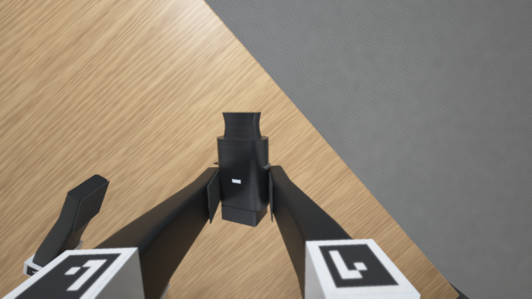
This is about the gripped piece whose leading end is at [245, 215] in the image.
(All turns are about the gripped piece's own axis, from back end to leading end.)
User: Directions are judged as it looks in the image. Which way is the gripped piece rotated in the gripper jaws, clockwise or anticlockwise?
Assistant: Clockwise
